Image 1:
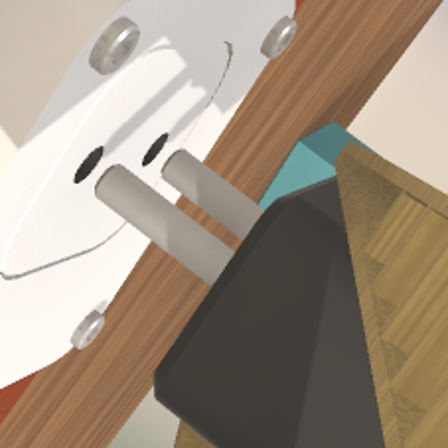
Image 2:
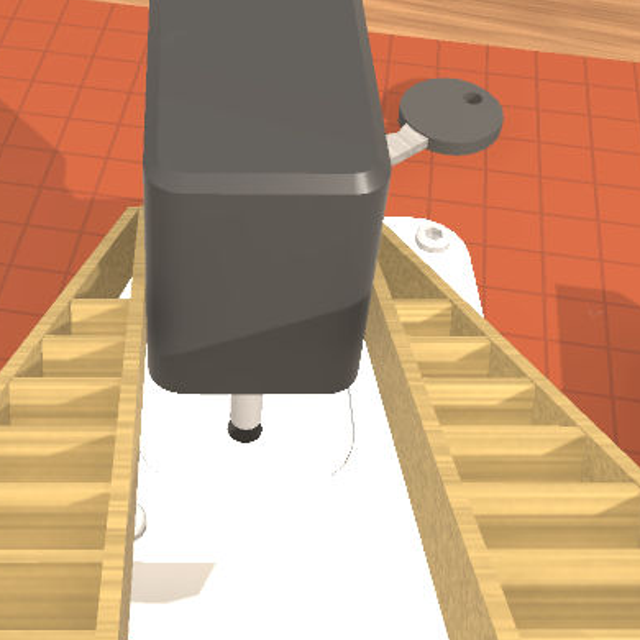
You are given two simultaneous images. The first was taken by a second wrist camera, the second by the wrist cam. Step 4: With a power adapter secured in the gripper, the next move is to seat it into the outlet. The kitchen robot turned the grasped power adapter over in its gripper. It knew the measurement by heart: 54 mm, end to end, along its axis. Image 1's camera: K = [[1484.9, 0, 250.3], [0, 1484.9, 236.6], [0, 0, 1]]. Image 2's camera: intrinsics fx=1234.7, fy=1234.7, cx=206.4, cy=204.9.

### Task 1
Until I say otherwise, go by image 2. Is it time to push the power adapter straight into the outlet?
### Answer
Yes. It's lined up and straight, so guide it straight in.
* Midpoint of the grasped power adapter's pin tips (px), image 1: (139, 169)
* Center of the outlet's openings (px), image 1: (123, 156)
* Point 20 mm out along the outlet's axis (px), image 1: (263, 263)
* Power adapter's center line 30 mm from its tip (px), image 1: (352, 332)
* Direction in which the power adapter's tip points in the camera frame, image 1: [-0.78, -0.60, 0.17]
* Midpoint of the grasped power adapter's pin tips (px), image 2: (243, 365)
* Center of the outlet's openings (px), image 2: (242, 375)
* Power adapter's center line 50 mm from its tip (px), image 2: (259, 94)
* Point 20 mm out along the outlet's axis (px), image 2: (247, 281)
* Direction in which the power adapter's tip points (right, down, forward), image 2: [-0.02, 0.72, 0.69]
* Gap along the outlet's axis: 2.3 mm
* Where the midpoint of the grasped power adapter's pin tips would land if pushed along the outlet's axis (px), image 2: (242, 375)
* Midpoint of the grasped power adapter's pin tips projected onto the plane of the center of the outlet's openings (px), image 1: (123, 157)
